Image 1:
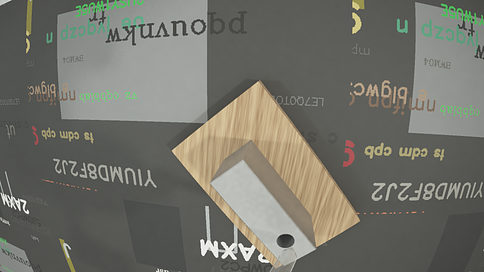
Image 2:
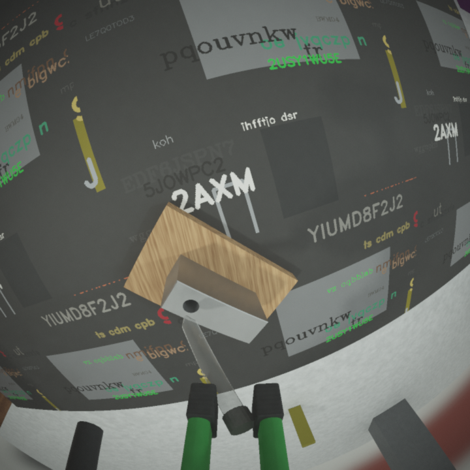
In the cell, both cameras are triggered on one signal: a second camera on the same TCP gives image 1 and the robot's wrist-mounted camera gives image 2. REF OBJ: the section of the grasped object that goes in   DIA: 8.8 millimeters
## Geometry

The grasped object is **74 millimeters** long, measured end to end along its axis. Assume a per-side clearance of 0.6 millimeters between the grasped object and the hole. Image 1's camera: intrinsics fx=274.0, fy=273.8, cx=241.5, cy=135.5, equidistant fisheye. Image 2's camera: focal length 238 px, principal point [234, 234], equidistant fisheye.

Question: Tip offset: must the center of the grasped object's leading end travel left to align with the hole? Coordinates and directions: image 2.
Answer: No
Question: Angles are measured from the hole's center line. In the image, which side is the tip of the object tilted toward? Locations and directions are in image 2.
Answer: Left
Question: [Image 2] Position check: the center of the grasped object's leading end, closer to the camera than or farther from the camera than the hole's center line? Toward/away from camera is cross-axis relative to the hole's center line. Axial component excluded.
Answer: Farther
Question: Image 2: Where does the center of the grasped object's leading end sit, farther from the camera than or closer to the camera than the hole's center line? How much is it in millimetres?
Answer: Farther, 2 mm
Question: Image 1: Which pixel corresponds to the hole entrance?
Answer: [285, 241]
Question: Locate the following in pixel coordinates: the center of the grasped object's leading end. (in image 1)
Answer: [292, 249]
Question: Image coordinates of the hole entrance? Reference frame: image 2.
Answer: [191, 306]
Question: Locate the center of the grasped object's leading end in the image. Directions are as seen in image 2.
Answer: [185, 316]
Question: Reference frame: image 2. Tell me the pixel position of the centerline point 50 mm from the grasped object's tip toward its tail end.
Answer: [219, 384]
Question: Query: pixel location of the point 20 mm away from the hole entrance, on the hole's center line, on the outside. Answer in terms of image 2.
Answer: [190, 328]
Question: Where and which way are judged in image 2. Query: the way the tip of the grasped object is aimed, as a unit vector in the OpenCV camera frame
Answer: [-0.43, -0.33, 0.84]
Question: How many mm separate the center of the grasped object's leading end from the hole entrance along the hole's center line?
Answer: 8 mm
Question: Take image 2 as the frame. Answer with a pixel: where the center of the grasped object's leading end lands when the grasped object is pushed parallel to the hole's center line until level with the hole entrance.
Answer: [186, 308]
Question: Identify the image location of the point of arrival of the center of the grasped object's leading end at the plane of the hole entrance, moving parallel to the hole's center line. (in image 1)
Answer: [291, 240]
